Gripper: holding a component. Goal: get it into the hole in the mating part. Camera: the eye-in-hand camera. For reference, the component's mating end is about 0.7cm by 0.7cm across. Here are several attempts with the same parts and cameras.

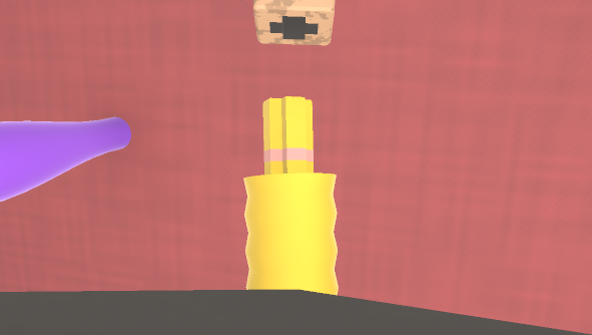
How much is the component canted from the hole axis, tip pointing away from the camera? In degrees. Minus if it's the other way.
-10
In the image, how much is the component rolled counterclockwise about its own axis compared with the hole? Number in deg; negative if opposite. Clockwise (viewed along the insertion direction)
-21
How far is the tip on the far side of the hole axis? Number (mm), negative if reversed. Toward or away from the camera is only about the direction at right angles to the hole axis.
3.3
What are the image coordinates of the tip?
[287, 100]
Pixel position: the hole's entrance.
[293, 28]
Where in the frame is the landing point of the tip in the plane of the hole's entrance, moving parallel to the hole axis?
[290, 38]
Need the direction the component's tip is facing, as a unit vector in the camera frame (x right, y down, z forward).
[-0.02, -1.00, -0.03]

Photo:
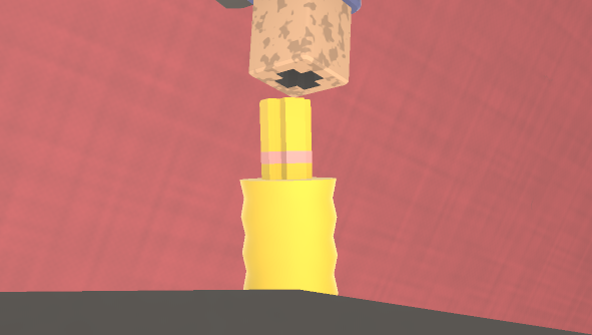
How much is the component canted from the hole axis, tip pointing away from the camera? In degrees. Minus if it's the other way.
-16
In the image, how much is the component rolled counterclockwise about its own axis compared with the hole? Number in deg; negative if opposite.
27
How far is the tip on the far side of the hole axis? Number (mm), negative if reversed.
-3.6
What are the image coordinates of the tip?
[285, 99]
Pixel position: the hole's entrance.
[298, 79]
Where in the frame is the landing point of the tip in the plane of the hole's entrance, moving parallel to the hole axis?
[286, 69]
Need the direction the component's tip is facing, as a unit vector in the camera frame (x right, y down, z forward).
[-0.02, -0.99, -0.11]

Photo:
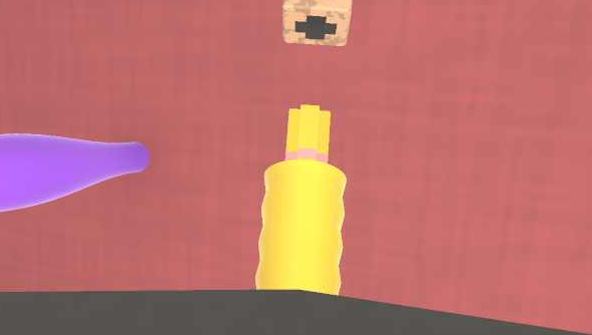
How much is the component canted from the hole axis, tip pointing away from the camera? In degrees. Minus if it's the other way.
0
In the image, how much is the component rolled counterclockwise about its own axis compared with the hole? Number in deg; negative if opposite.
0
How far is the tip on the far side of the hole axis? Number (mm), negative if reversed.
0.0
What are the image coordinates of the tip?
[309, 113]
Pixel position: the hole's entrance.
[315, 28]
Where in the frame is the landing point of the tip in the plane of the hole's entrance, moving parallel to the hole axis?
[315, 28]
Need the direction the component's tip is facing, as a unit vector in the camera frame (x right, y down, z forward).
[0.07, -0.97, 0.24]

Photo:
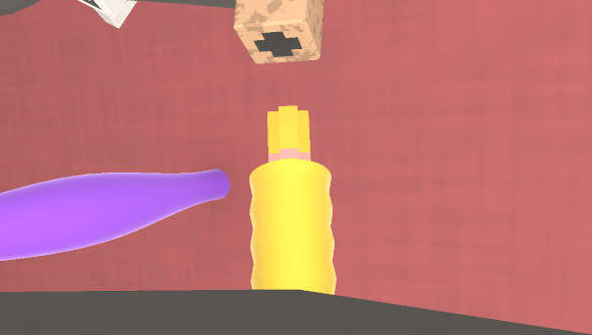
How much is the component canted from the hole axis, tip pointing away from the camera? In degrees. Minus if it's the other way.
2
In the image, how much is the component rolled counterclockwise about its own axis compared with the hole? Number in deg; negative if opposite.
-14
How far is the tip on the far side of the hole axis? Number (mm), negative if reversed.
8.8
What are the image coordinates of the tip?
[287, 114]
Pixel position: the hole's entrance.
[278, 44]
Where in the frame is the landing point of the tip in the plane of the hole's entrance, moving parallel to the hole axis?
[291, 72]
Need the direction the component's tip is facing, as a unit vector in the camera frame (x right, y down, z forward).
[-0.03, -0.97, 0.26]

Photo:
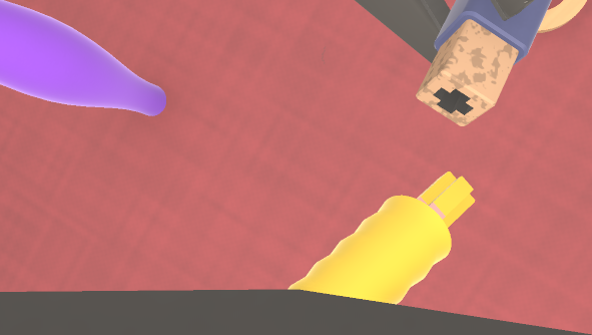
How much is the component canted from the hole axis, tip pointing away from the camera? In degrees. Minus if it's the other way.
7
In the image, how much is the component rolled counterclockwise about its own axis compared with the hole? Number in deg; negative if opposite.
2
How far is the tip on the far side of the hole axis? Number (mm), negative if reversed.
-1.0
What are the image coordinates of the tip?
[458, 188]
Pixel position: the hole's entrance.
[453, 101]
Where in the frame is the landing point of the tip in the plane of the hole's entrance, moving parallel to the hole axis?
[492, 114]
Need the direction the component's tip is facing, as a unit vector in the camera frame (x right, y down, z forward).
[0.72, -0.61, 0.32]

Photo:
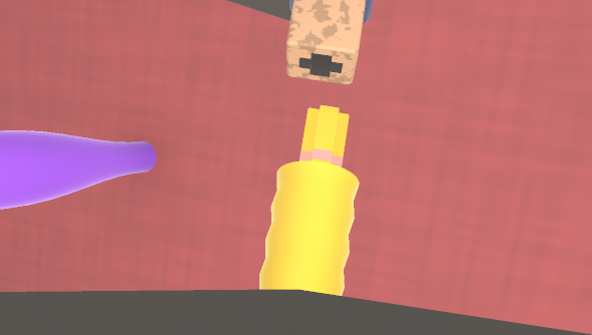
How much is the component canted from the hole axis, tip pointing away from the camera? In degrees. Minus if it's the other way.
0
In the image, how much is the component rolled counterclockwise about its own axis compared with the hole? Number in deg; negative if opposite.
-2
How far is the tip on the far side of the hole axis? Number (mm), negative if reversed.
2.4
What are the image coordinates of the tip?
[327, 114]
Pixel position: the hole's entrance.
[320, 65]
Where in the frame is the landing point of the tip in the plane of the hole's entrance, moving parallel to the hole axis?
[333, 74]
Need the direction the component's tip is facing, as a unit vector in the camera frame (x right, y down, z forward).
[0.16, -0.96, 0.22]

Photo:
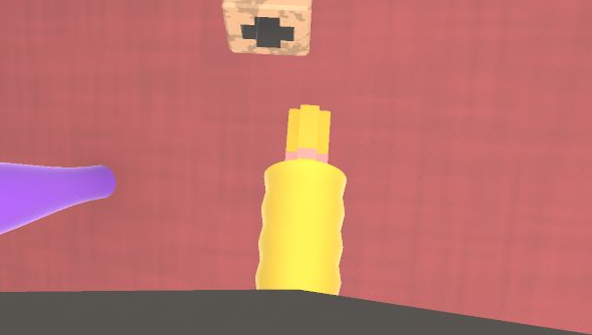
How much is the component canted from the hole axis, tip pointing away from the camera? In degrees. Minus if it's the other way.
-1
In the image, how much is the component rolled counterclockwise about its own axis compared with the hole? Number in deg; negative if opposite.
0
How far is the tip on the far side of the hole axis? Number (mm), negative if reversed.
20.6
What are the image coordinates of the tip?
[309, 113]
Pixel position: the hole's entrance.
[267, 33]
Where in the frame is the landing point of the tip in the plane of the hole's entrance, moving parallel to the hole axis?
[310, 104]
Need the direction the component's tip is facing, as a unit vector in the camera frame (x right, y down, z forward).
[0.07, -0.97, 0.24]

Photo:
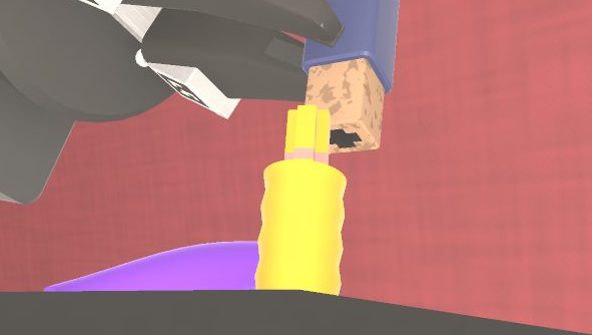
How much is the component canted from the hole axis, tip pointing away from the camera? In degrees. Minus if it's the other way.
-5
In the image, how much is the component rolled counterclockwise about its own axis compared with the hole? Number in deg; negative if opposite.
-18
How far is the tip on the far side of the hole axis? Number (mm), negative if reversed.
-10.5
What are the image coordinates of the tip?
[309, 113]
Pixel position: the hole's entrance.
[341, 138]
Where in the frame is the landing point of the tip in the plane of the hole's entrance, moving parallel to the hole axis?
[310, 107]
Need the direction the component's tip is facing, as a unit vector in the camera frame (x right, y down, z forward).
[0.07, -0.97, 0.24]
